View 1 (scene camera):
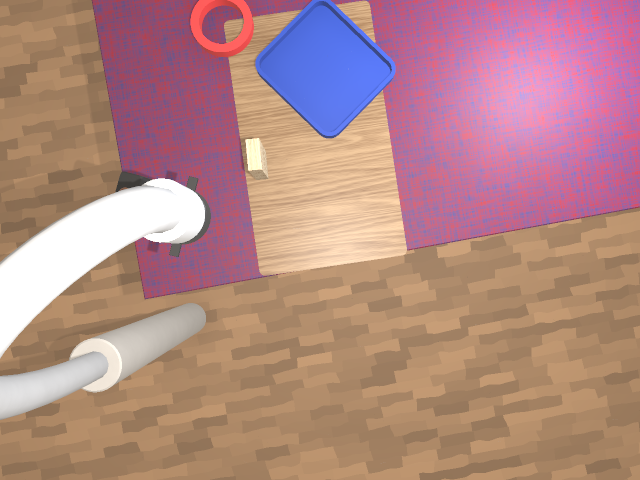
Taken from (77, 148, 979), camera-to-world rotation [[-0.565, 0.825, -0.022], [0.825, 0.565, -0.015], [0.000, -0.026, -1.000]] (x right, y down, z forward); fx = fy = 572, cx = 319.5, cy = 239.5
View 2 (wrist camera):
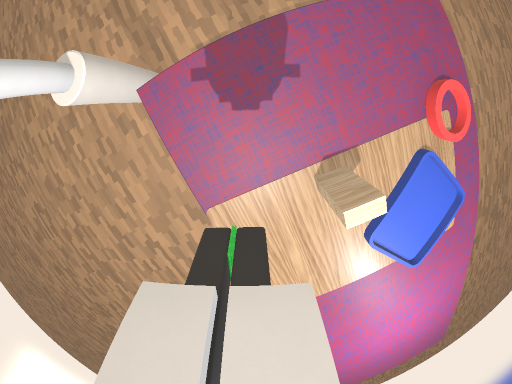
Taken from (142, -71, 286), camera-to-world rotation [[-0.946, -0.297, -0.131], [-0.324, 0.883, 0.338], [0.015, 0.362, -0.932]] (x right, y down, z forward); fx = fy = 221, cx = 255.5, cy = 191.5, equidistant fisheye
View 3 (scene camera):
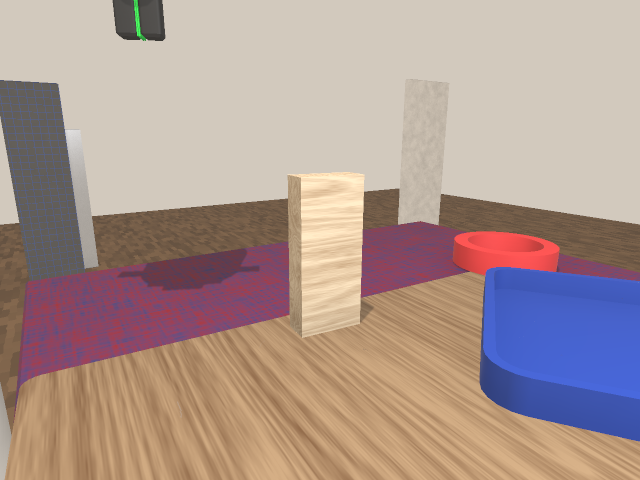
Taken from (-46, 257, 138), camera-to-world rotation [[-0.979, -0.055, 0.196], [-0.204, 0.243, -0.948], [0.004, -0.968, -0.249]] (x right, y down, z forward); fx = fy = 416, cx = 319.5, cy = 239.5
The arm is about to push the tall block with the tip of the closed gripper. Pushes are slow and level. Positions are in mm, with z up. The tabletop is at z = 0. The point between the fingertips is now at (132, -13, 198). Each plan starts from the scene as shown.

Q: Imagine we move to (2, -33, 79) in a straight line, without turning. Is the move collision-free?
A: No.

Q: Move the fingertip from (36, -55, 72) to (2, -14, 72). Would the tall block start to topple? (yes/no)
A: yes

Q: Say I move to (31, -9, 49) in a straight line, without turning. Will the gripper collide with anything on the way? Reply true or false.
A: true
